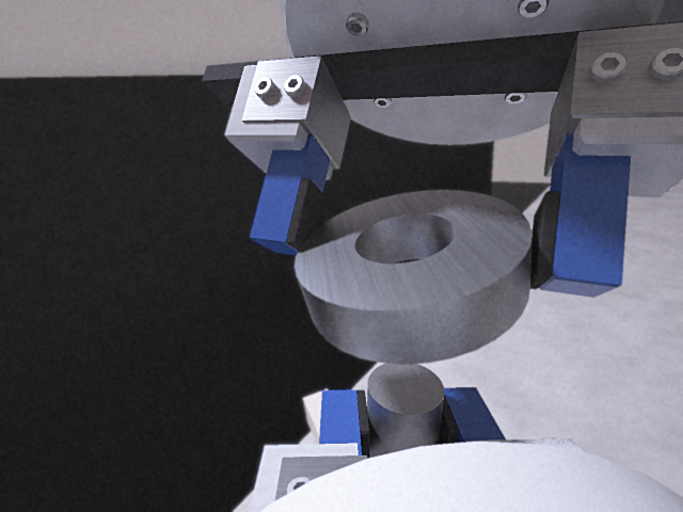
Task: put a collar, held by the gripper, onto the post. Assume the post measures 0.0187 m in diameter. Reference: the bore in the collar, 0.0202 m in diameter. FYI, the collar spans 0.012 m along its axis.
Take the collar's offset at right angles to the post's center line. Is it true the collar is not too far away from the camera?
No
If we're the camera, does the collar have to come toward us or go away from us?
toward us
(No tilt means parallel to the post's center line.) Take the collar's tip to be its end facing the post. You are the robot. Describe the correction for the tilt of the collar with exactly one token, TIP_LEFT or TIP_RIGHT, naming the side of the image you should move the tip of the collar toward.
TIP_LEFT
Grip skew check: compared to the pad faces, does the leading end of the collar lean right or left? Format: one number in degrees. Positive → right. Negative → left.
8
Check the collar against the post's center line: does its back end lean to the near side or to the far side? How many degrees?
near side, 11°
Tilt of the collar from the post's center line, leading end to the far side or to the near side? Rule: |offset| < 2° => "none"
far side
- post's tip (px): (405, 385)
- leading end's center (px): (411, 284)
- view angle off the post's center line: 49°
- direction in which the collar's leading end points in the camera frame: [0.24, 0.84, 0.49]
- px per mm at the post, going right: 4.1
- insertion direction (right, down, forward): [0.02, 0.92, 0.38]
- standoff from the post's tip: 28 mm
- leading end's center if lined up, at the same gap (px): (411, 285)
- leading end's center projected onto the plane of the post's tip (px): (404, 383)
